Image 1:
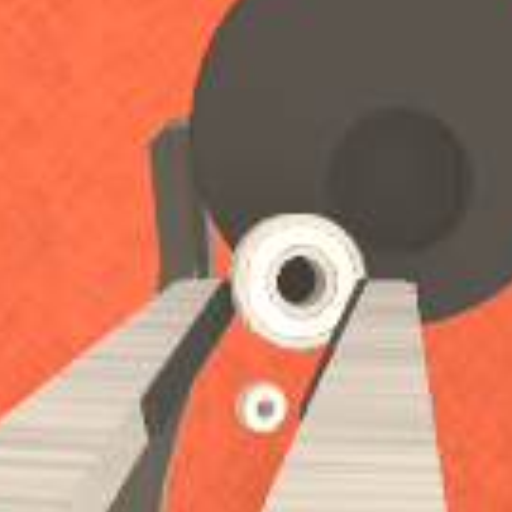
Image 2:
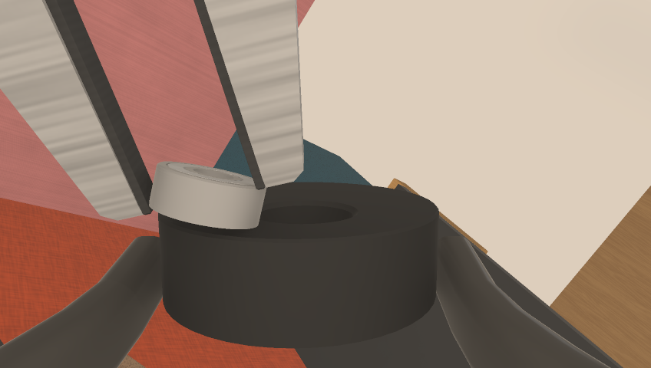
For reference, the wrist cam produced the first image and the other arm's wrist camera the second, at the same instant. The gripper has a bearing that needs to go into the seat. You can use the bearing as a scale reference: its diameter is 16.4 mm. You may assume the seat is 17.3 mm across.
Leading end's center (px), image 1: [292, 279]
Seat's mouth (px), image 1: [399, 182]
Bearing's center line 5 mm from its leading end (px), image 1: [299, 281]
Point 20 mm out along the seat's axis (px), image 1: [408, 191]
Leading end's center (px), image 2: [205, 213]
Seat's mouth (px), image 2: [303, 210]
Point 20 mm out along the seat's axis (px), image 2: [303, 94]
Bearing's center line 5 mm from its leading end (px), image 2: [212, 181]
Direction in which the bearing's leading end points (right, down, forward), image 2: [-0.23, 0.97, 0.09]
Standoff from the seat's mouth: 2 mm
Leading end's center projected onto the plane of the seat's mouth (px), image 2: [205, 226]
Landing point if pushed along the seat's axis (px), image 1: [292, 277]
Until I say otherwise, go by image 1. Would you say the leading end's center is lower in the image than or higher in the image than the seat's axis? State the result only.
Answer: Lower
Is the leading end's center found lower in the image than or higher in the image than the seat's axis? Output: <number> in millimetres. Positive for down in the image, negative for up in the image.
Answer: 12
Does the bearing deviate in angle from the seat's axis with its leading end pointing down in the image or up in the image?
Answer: Down
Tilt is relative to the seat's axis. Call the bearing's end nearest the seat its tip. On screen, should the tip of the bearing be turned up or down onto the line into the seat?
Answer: up
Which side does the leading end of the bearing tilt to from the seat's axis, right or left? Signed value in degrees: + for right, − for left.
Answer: -13
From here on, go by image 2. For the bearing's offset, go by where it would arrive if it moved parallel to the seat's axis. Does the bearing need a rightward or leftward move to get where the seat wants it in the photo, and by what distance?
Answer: Rightward, 16 mm
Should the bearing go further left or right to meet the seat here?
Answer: right
